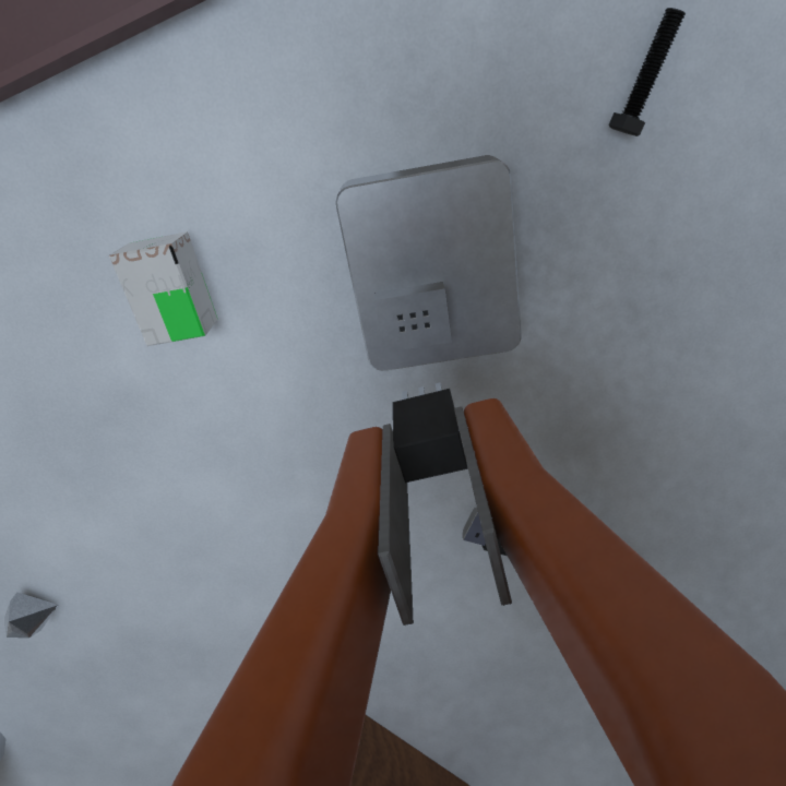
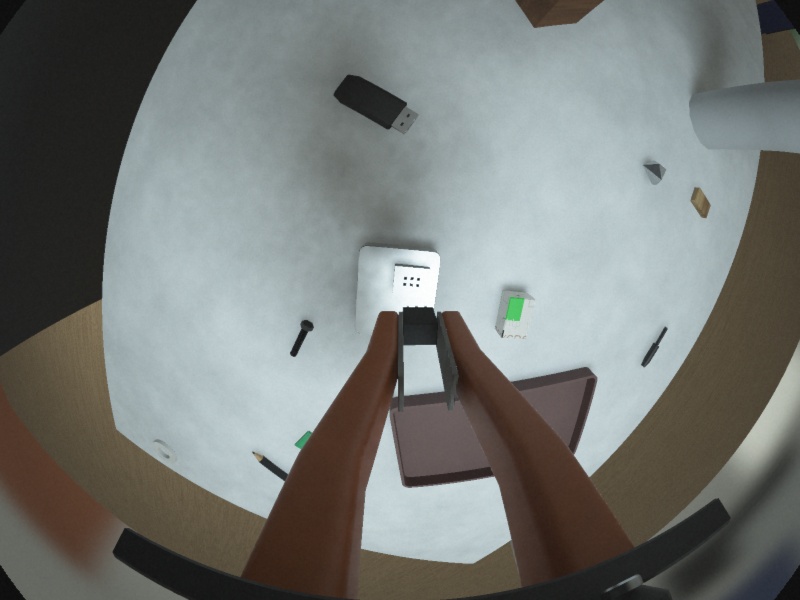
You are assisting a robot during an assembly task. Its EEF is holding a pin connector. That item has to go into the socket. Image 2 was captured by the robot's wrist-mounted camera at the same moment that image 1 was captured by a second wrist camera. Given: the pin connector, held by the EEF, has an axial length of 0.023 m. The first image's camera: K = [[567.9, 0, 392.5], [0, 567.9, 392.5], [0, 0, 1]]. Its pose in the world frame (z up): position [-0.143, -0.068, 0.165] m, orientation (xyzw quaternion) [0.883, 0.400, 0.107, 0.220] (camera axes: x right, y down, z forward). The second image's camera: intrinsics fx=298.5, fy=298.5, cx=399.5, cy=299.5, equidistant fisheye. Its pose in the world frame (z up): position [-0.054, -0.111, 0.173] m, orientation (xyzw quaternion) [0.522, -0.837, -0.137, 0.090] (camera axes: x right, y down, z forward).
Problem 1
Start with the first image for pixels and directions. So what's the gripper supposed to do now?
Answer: Turn the pin connector 6° clockwise, as seen from its tail end. Then guide it straight in.
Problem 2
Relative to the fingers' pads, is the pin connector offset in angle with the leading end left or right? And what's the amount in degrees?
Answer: 0°
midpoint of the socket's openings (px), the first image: (413, 321)
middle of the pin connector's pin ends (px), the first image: (423, 396)
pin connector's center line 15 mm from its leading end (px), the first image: (428, 435)
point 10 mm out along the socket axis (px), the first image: (415, 335)
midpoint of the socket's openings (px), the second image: (411, 281)
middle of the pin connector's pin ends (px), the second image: (416, 310)
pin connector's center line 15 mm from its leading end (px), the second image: (418, 325)
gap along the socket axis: 43 mm
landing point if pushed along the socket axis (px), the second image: (411, 282)
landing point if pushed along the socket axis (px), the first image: (414, 321)
